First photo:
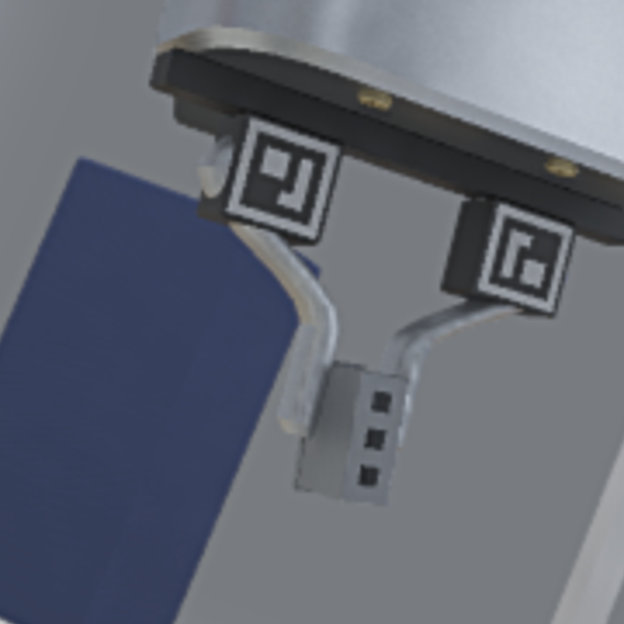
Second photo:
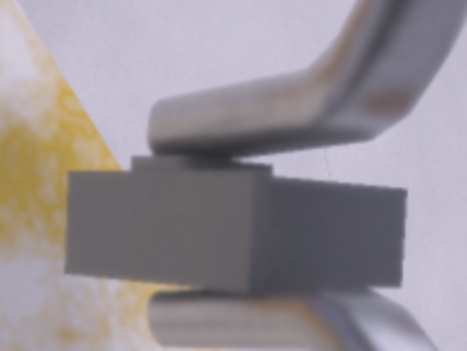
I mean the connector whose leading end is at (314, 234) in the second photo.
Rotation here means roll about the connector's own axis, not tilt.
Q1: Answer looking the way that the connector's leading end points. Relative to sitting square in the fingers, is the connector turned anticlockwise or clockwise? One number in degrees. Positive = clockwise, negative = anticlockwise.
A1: 5.0
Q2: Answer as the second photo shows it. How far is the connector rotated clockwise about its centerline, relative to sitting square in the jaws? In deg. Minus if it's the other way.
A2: 5.0
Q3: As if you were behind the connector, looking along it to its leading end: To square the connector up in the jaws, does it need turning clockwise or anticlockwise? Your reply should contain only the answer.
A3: anticlockwise
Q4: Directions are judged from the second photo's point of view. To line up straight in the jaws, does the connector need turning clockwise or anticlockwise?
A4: anticlockwise
